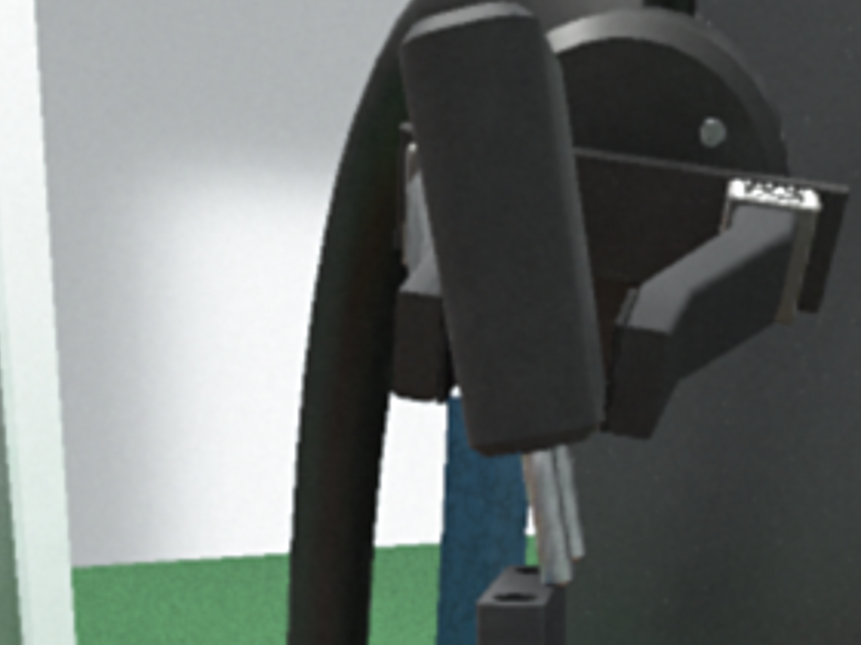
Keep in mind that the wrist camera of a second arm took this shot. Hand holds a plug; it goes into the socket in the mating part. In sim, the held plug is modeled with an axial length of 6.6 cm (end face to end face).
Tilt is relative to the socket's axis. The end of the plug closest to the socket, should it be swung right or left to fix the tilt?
It should be swung left.
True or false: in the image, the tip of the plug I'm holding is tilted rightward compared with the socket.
True
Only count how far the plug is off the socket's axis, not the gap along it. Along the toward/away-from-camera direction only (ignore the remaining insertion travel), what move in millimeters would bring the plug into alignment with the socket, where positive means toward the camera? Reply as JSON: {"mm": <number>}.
{"mm": 7.1}
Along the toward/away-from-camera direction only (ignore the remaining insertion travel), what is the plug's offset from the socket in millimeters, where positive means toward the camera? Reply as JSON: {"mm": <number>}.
{"mm": -7.1}
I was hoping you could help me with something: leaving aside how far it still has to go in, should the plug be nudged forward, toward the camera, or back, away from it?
forward
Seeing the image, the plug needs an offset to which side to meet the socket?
The left
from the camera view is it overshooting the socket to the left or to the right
to the right
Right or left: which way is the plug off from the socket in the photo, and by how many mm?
Right, 5.6 mm
